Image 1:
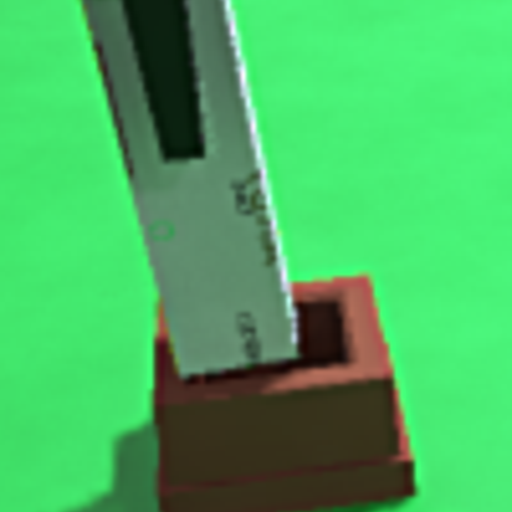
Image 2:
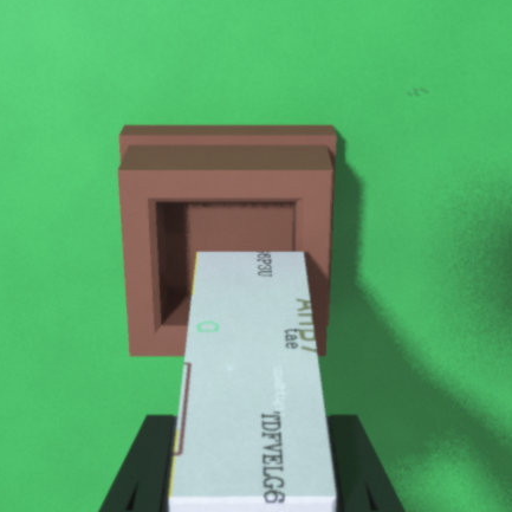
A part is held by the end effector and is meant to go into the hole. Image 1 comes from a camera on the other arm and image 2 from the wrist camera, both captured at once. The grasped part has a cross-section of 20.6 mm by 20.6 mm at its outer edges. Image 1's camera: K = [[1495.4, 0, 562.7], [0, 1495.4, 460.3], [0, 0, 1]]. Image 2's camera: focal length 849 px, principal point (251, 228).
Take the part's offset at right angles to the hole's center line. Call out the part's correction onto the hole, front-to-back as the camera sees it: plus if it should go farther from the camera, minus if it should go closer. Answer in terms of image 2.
-5 mm

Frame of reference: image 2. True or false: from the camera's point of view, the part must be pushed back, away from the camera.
False

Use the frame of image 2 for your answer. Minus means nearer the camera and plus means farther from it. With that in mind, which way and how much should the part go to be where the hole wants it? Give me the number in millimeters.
-5 mm

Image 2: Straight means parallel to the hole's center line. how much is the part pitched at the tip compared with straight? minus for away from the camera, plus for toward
+3°

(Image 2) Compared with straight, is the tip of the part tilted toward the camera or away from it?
The tip is tilted 3° toward the camera.

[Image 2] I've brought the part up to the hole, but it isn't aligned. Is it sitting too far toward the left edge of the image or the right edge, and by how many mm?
The right edge, 5 mm

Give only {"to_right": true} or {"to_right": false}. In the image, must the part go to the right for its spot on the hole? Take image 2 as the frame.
{"to_right": false}

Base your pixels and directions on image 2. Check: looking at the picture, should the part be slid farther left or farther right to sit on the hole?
Farther left
